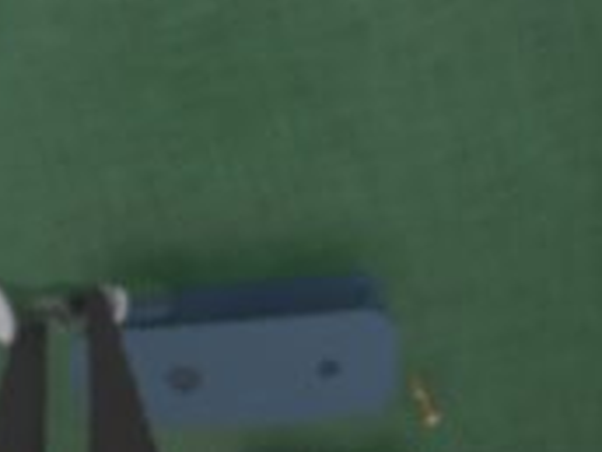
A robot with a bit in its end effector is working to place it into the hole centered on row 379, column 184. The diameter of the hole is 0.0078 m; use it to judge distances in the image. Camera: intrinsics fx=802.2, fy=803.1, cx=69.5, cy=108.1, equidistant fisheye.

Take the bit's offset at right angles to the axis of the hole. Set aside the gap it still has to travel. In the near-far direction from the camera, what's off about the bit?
It's too near the camera.
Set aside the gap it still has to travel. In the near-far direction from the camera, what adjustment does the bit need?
Move it farther from the camera.
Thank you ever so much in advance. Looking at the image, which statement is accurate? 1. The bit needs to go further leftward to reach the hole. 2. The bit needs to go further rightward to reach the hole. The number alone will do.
2
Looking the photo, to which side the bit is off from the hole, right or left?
Left
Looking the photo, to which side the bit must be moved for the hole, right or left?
Right
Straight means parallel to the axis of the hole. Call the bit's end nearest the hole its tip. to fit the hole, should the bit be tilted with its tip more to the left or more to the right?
left
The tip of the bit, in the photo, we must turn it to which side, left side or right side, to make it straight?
left
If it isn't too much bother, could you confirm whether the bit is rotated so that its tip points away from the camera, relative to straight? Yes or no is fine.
Yes
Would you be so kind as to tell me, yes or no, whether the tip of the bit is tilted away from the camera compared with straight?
Yes
